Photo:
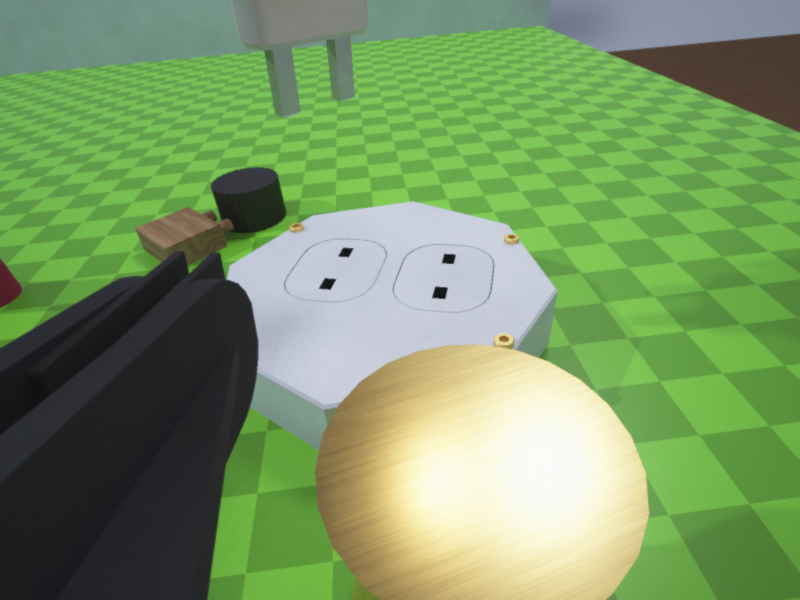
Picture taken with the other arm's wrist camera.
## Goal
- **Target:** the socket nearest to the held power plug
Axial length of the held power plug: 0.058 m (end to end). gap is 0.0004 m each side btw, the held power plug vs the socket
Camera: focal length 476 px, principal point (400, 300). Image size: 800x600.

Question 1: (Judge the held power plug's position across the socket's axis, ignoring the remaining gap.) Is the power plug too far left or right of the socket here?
right

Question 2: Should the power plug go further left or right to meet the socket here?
left

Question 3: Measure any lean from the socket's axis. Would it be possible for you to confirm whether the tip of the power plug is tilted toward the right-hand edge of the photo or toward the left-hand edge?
It is tilted toward the left-hand edge.

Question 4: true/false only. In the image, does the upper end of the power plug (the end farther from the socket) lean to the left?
false
